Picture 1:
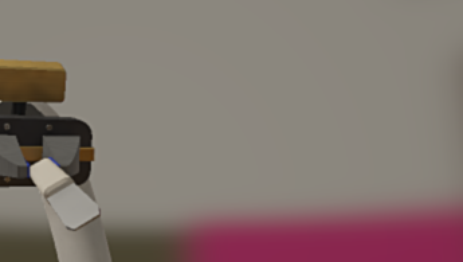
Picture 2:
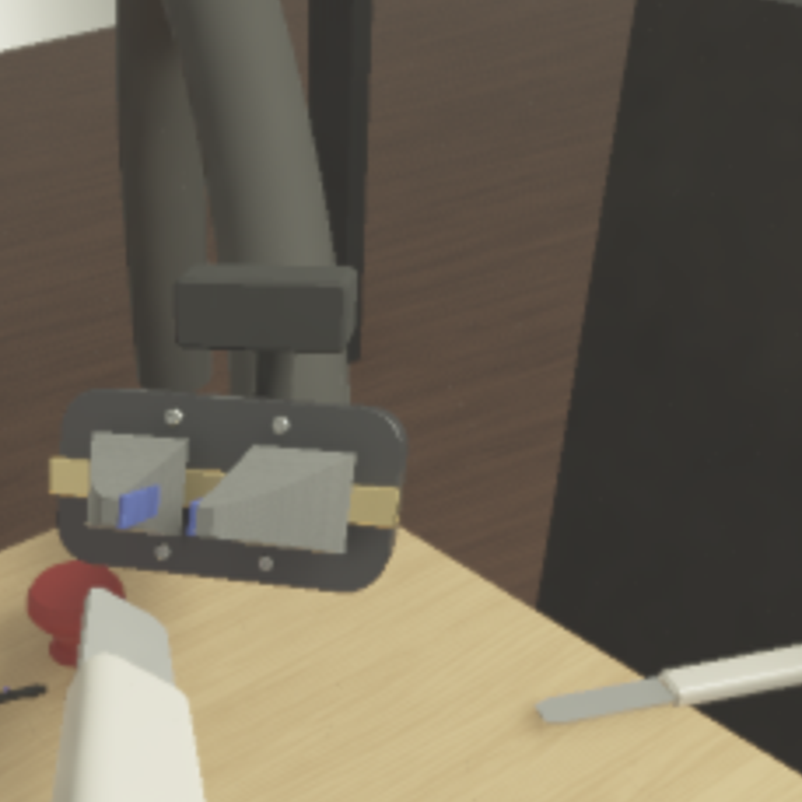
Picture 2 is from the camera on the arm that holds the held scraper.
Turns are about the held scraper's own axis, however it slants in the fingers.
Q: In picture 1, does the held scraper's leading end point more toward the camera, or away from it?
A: Toward

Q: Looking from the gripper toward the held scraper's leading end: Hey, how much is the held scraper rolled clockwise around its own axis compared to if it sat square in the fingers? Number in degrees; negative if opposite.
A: +30

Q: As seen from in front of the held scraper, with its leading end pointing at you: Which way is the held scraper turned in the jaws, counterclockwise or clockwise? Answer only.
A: Counterclockwise

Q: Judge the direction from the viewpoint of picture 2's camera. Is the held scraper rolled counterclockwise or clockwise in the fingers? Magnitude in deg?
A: Clockwise, 30 degrees
